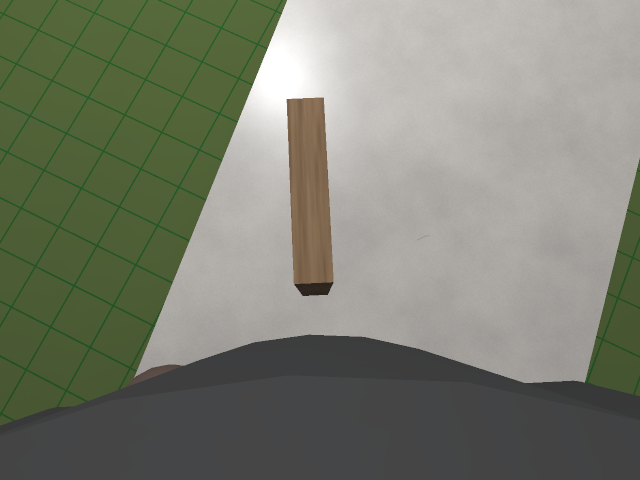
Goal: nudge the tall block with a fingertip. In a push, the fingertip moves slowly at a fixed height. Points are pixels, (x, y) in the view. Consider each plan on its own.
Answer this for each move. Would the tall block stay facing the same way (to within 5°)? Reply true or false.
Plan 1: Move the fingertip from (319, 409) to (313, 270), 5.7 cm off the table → true
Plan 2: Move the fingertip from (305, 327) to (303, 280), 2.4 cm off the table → true
